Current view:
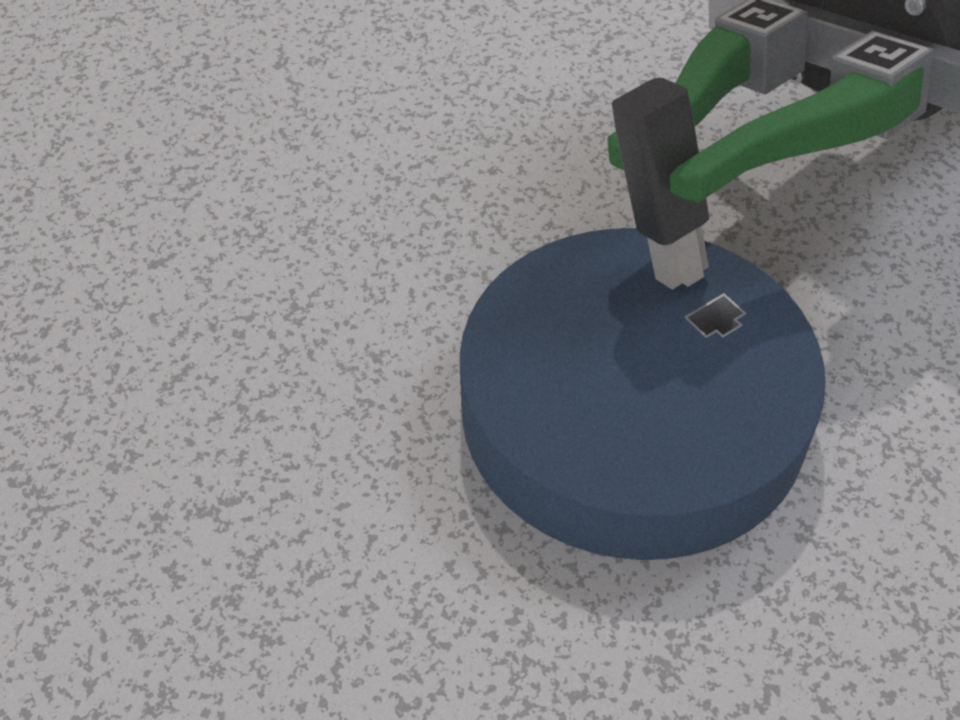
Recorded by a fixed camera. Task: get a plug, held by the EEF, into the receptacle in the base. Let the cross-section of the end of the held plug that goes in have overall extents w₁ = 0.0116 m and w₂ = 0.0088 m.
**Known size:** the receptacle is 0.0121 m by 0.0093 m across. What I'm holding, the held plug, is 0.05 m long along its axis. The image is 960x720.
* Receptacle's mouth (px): (715, 315)
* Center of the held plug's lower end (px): (682, 273)
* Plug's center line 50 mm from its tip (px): (649, 97)
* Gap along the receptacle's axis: 1.6 mm
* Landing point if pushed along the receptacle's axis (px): (681, 277)
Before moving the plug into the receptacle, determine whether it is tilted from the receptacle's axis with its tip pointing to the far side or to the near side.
Near side
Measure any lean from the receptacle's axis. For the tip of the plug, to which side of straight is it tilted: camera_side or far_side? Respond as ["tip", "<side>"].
["tip", "camera_side"]
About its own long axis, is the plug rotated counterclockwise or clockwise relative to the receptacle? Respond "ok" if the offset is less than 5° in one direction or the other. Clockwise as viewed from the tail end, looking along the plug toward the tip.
ok
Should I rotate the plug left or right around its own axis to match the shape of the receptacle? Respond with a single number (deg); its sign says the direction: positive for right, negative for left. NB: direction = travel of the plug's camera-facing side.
2
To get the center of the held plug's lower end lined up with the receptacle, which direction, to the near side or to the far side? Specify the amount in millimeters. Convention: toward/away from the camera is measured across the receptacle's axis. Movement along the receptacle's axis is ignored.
Near side, 10.2 mm
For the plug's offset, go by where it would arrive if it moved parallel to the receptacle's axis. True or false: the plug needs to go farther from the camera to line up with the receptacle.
False
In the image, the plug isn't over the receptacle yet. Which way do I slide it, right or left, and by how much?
Right, 9.9 mm
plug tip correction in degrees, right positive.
-17
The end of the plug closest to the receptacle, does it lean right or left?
It leans right.
